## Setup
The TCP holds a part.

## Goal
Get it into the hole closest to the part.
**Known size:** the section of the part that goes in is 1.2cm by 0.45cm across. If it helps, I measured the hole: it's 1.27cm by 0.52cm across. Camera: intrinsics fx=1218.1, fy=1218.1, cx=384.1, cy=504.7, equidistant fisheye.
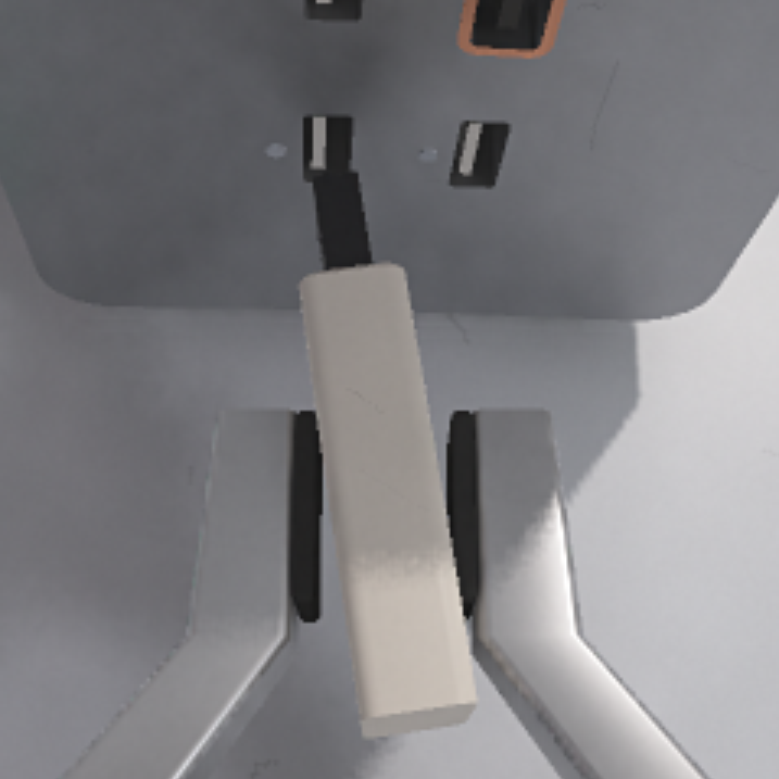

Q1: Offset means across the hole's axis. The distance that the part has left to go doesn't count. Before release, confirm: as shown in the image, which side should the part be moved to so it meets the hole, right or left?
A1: Left
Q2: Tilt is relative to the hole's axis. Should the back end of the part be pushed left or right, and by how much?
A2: Left, 9°
